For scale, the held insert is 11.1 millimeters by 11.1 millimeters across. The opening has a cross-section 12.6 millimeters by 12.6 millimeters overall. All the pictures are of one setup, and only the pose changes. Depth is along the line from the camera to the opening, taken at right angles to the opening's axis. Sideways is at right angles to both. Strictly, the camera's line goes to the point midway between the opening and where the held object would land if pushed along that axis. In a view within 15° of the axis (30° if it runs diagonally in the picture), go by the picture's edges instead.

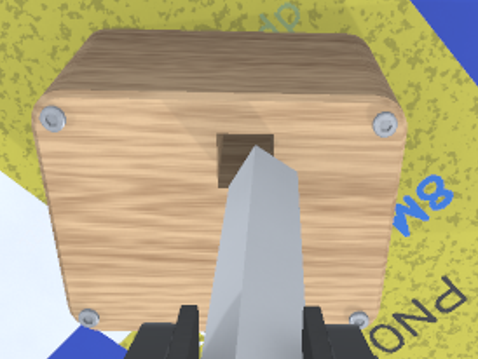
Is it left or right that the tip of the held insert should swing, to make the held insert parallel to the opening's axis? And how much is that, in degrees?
left, 2°
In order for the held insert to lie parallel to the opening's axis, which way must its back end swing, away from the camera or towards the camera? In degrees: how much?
away, 2°
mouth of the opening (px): (245, 161)
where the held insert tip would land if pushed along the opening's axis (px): (262, 173)

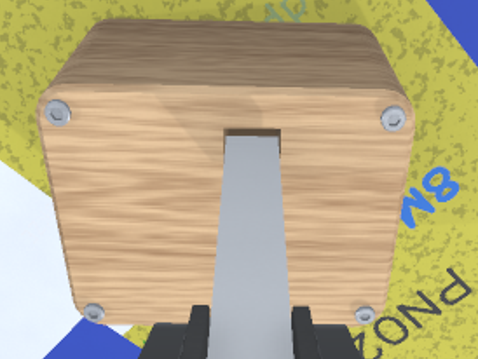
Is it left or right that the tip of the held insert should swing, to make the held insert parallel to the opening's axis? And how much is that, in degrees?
0°
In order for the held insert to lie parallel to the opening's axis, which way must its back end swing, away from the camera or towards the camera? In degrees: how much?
0°
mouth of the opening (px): (251, 156)
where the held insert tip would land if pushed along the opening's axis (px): (251, 156)

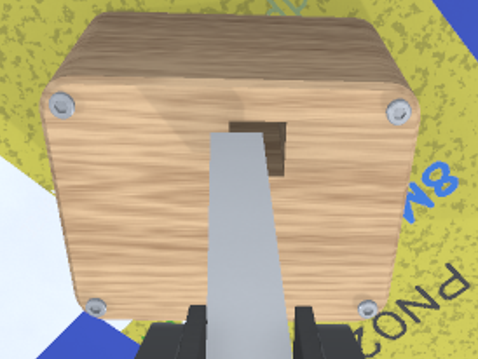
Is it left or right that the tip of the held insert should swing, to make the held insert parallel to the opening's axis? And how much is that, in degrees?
right, 2°
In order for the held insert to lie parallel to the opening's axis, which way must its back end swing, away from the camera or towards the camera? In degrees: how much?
0°
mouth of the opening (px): (256, 149)
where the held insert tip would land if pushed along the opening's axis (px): (236, 151)

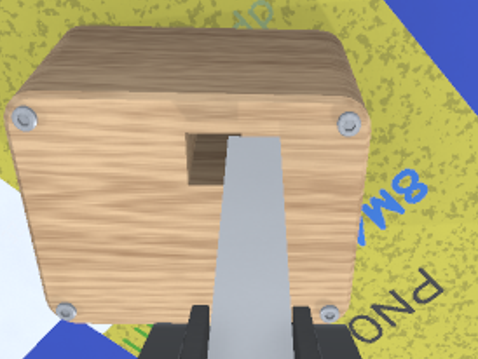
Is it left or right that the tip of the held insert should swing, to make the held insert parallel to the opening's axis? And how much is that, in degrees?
0°
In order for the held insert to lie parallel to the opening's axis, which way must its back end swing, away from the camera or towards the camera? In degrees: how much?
0°
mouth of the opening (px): (214, 160)
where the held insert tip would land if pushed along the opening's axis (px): (254, 148)

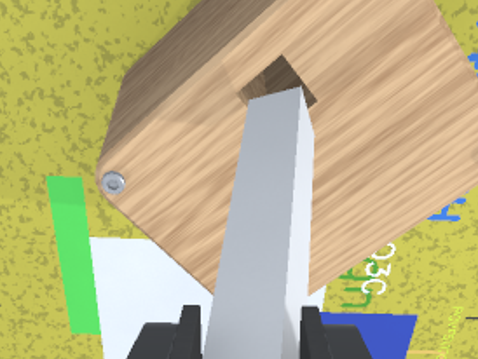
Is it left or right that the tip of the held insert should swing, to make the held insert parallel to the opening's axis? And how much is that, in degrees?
left, 8°
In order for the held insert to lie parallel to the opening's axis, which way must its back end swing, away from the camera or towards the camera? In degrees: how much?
towards, 4°
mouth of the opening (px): (276, 97)
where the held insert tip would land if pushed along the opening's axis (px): (280, 105)

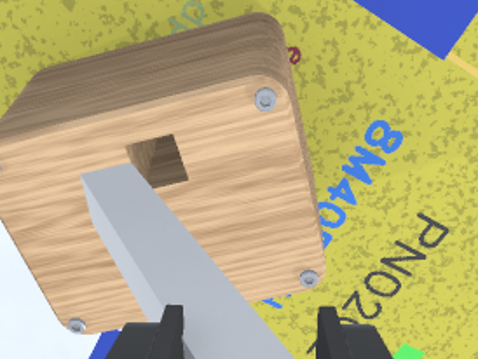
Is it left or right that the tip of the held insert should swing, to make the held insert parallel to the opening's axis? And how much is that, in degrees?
right, 20°
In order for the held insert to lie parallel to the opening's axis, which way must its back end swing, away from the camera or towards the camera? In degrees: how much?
away, 15°
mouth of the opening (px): (157, 163)
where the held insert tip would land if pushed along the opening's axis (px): (128, 144)

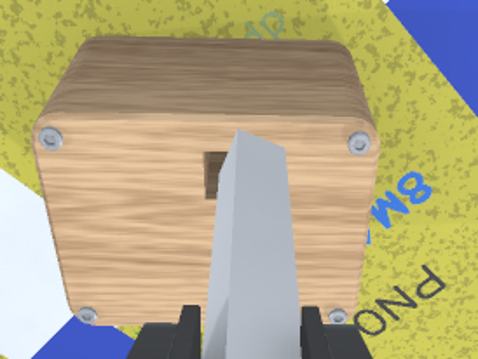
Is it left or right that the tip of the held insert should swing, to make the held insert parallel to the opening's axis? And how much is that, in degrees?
0°
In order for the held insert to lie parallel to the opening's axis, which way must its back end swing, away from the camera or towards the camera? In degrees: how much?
away, 3°
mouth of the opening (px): (230, 176)
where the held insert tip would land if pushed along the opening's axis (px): (251, 138)

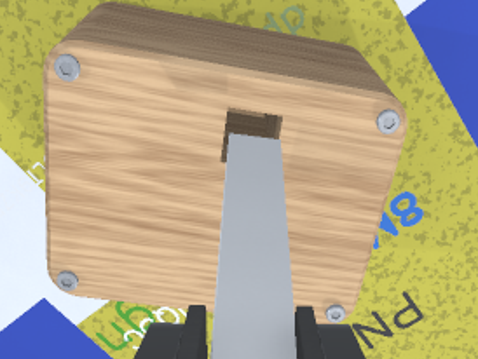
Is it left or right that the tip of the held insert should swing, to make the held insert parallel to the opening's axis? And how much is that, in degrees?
left, 3°
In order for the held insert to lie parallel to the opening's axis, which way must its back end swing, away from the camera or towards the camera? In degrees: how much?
towards, 4°
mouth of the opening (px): (251, 139)
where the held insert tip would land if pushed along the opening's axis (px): (250, 146)
